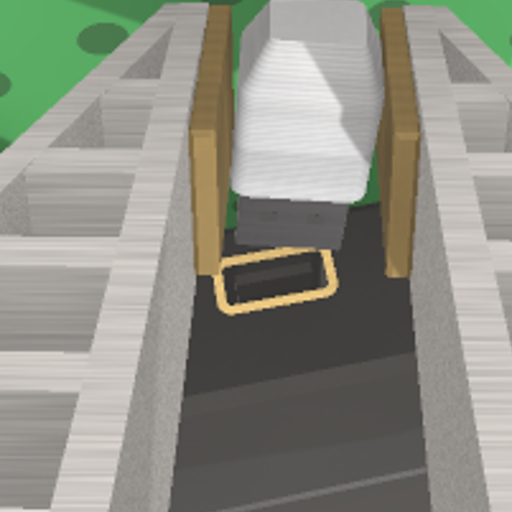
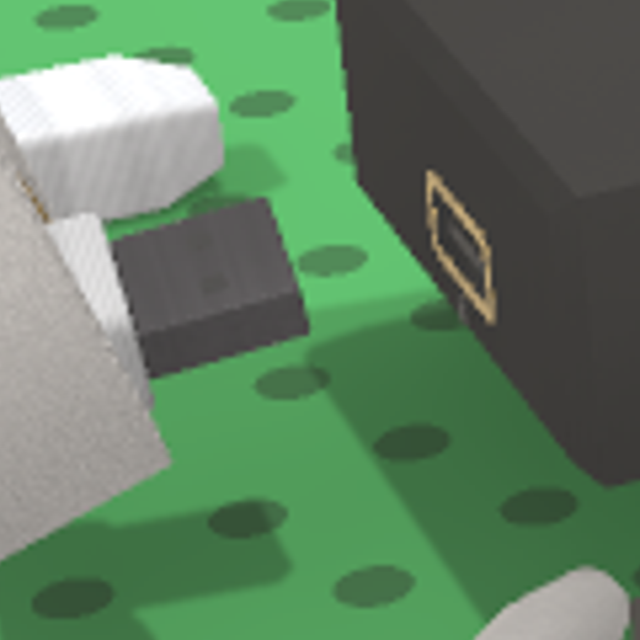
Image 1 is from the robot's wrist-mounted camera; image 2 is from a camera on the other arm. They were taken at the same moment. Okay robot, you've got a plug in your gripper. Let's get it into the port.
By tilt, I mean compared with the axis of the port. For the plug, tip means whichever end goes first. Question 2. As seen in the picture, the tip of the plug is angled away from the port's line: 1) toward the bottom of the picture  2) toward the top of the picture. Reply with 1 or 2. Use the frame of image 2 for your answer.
2

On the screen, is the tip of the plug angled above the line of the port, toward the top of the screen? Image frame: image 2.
Yes

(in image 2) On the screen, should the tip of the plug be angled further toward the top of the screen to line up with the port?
No

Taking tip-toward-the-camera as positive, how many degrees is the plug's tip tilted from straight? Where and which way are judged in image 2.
9.1 degrees

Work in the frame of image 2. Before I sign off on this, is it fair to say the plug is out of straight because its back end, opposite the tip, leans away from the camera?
Yes

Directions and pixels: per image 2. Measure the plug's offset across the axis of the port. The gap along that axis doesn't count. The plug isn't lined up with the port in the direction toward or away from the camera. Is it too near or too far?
Too far

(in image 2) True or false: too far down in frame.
False

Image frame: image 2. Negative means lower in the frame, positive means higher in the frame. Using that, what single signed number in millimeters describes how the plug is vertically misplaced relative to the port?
+1 mm

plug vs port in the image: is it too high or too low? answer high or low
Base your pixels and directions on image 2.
high
